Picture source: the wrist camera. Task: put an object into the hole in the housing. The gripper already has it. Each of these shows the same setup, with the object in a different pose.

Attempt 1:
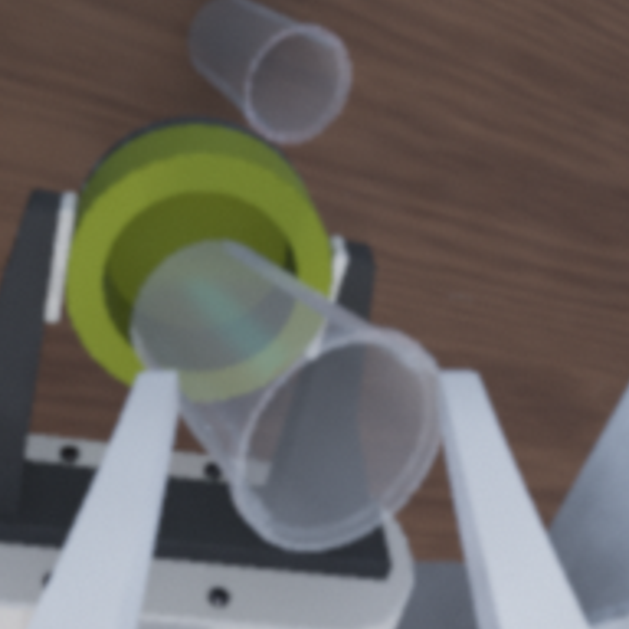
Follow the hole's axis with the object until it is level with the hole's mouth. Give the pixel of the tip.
x=203, y=302

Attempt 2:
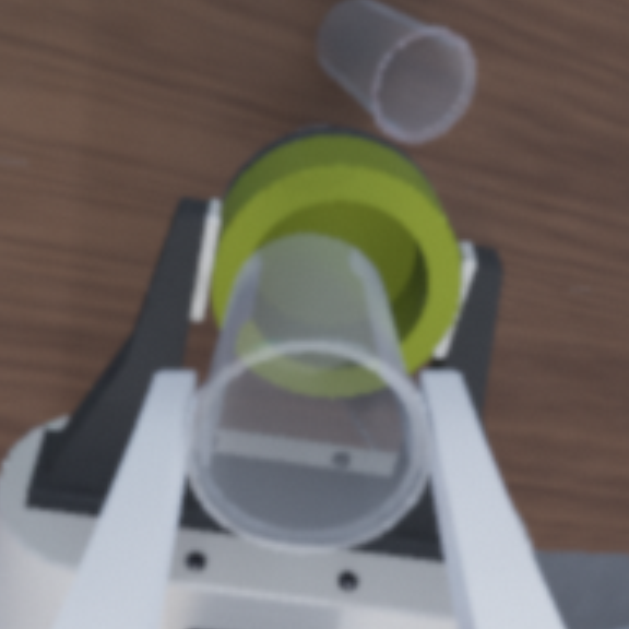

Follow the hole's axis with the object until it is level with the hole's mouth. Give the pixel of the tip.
x=305, y=279

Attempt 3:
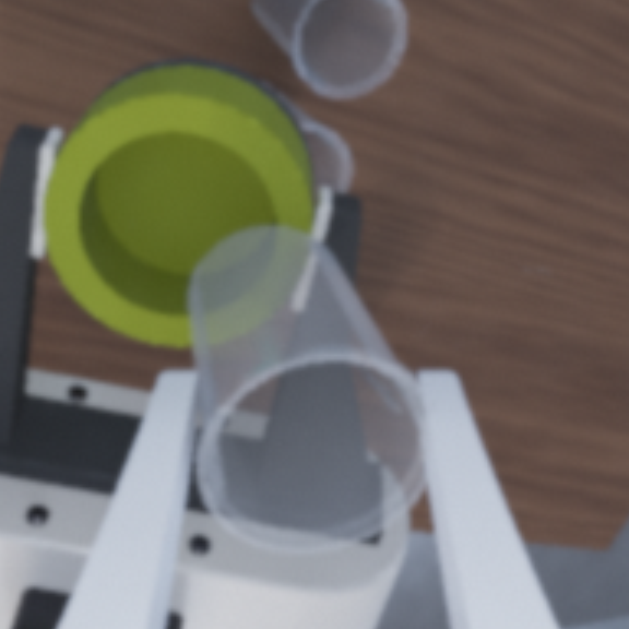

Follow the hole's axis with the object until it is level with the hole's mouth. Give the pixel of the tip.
x=266, y=285

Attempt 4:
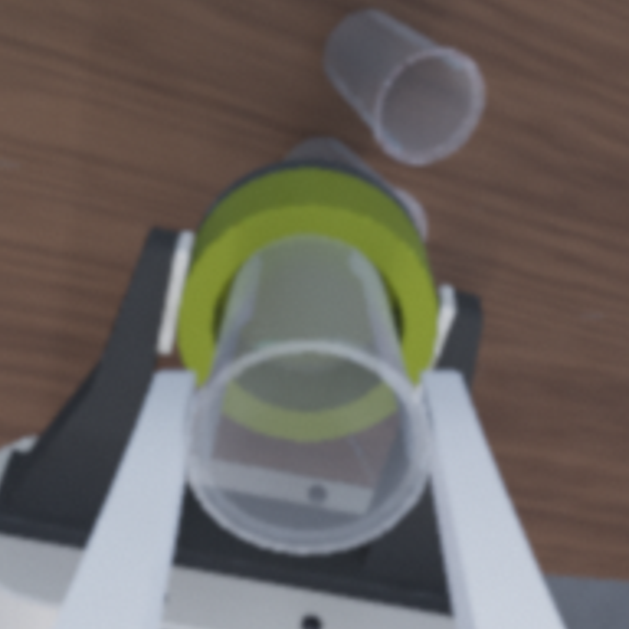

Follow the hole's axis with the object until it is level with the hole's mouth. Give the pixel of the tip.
x=308, y=302

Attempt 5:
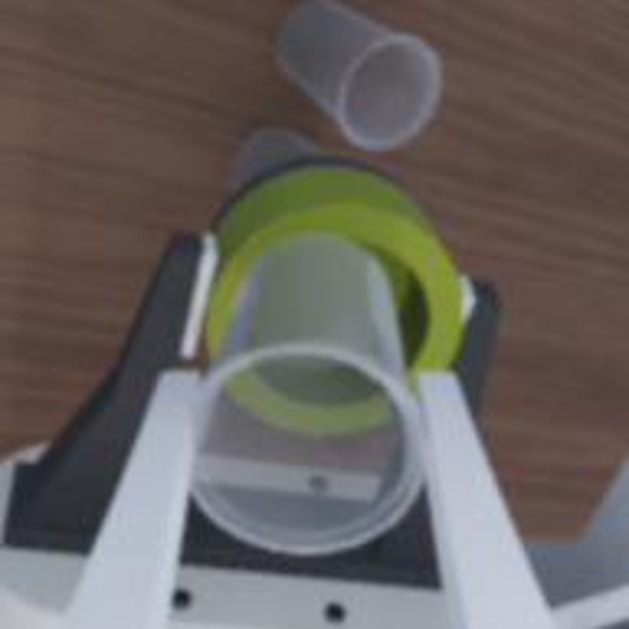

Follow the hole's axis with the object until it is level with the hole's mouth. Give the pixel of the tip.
x=312, y=295

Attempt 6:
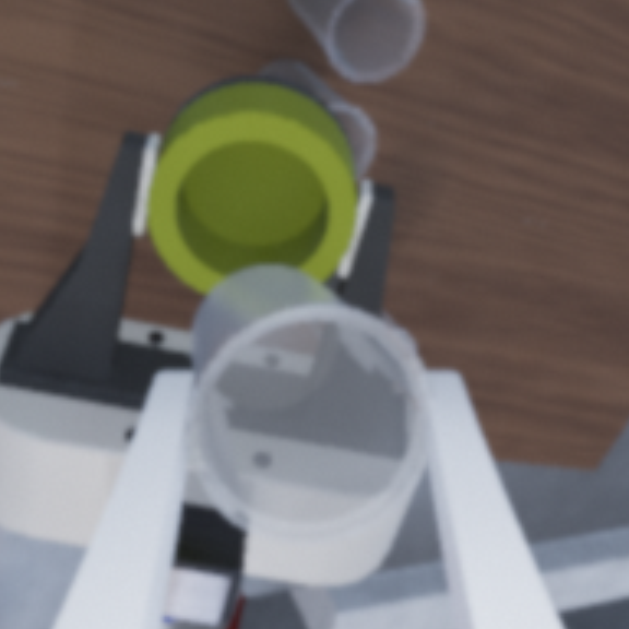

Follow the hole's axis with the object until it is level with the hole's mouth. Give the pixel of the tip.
x=276, y=207

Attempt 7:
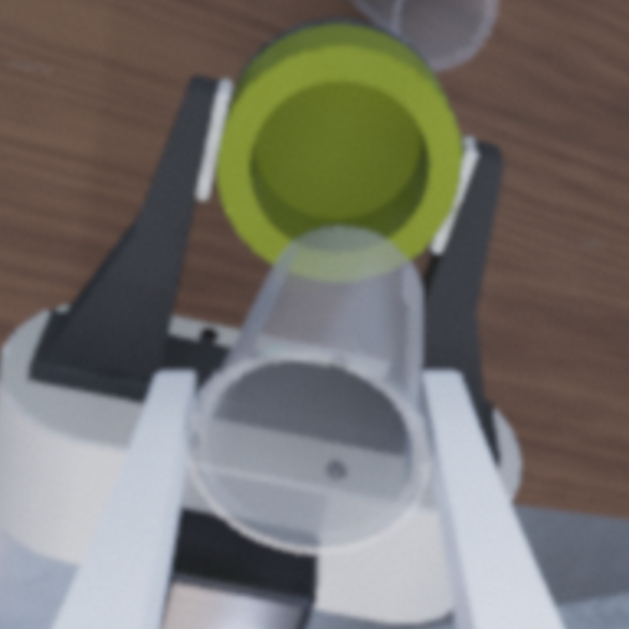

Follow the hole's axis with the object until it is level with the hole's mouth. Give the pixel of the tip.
x=340, y=239

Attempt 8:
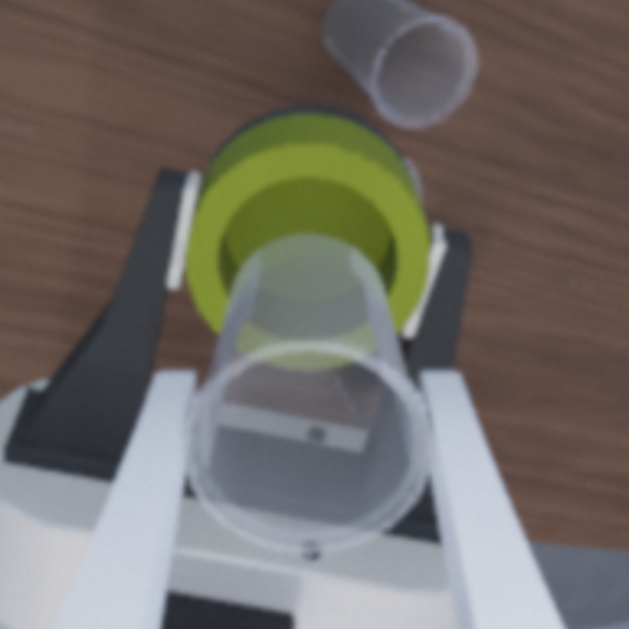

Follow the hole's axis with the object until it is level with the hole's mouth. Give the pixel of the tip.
x=308, y=262
